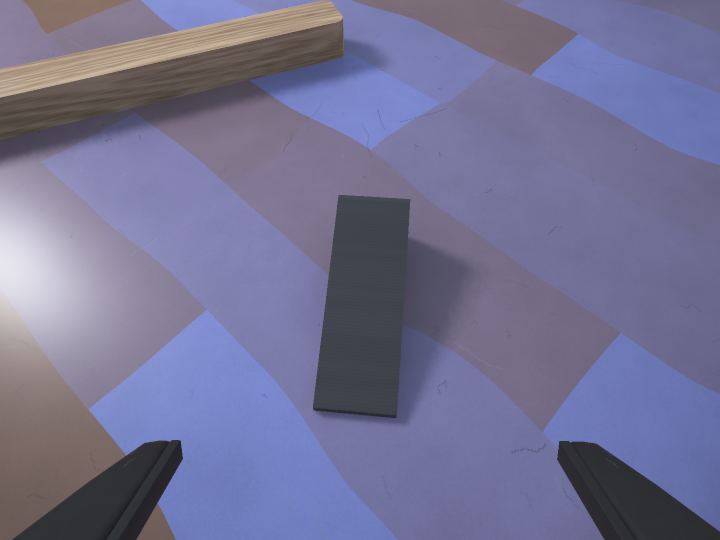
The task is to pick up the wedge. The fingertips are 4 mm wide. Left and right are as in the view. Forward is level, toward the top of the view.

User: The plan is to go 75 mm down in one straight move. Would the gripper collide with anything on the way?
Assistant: Yes
